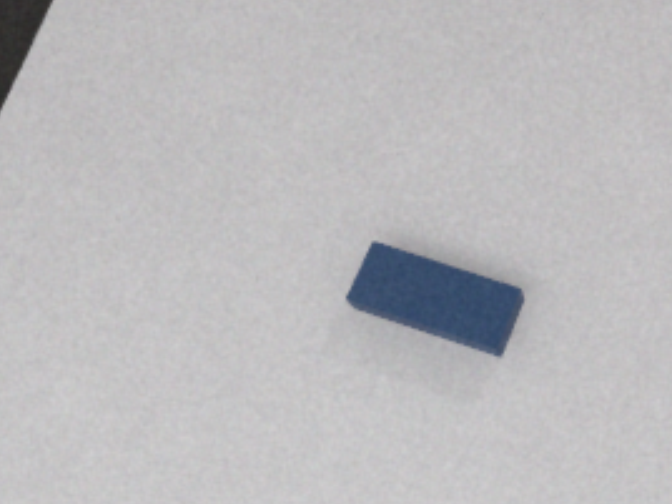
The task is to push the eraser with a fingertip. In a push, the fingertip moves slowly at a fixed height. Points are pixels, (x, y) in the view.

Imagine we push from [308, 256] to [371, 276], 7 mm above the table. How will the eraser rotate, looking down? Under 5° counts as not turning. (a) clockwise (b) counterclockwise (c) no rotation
c
